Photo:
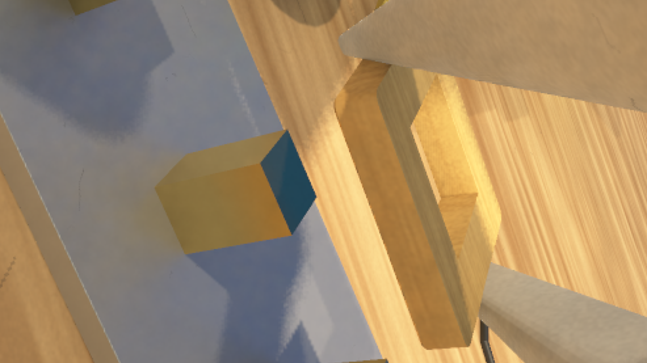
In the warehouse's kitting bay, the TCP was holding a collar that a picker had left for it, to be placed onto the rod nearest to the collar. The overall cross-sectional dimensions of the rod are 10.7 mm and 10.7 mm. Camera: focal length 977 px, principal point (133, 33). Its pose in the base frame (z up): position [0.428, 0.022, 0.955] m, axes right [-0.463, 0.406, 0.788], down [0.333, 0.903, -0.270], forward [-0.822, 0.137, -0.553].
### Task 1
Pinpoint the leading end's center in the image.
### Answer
(407, 169)
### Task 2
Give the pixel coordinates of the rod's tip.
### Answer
(289, 180)
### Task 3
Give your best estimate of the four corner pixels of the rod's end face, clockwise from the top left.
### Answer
(287, 128), (317, 197), (291, 235), (259, 163)
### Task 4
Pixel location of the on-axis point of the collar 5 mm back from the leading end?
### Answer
(446, 162)
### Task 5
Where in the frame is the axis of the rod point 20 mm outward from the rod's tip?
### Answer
(431, 150)
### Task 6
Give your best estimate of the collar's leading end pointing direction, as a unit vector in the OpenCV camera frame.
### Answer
[-0.82, 0.24, 0.52]
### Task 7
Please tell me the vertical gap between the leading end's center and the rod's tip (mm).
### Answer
16.5
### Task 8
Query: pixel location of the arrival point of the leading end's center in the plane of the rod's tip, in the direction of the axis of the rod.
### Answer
(291, 193)
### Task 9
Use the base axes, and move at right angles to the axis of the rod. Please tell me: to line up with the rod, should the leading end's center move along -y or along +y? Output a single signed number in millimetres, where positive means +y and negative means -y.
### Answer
-1.4
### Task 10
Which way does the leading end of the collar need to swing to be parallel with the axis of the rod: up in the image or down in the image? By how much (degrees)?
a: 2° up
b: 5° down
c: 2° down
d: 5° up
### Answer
c
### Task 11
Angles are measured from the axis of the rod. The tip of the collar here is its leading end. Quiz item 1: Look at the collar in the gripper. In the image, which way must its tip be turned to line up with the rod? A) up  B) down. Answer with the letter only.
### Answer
B
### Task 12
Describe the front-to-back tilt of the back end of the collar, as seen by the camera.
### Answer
Leaning away from the camera
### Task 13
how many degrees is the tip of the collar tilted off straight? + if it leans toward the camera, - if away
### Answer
+3°
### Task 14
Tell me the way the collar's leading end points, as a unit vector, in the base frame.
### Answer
[0.03, -0.05, -1.00]
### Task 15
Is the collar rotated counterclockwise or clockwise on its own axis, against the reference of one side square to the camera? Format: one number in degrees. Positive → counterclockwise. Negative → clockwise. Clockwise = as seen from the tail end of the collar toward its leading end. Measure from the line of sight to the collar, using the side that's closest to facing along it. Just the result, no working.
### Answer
23
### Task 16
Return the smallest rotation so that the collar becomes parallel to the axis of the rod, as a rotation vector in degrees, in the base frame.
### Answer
[3, 2, 0]
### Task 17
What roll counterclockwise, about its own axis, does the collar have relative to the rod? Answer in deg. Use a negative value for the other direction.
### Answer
0
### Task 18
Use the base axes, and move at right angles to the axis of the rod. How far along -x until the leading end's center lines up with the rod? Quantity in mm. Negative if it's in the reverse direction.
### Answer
0.9
